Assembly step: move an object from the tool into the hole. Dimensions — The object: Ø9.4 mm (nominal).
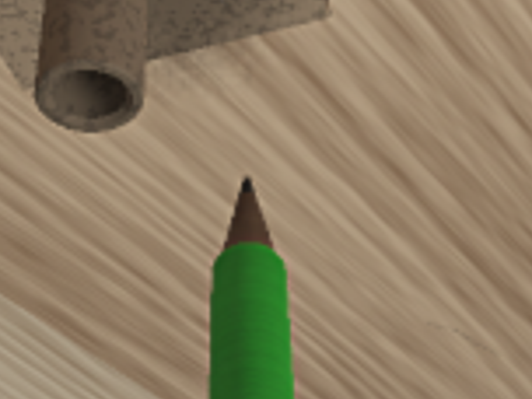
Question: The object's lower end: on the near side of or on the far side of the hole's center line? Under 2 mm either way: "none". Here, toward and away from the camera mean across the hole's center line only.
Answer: far side
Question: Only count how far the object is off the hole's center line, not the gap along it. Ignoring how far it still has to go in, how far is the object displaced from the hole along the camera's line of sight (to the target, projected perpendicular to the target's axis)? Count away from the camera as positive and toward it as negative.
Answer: +13 mm
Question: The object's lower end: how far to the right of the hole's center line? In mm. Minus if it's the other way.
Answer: 22
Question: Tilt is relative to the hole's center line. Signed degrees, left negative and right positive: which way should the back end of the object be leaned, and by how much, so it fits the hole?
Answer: +2.0°
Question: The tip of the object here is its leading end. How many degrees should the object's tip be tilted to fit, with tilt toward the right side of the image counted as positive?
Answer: -2.0°
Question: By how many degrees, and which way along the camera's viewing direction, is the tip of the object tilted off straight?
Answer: 19.3° away from the camera
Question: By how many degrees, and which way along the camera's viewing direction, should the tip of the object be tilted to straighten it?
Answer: 19.3° toward the camera
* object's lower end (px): (246, 178)
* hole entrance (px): (89, 99)
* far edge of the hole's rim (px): (90, 123)
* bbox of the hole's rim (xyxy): [51, 74, 126, 123]
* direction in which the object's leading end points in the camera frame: [-0.01, -0.43, 0.90]
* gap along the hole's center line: 3 mm
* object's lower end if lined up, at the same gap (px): (87, 116)
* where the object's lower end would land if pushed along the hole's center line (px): (246, 161)
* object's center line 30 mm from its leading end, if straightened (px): (254, 373)
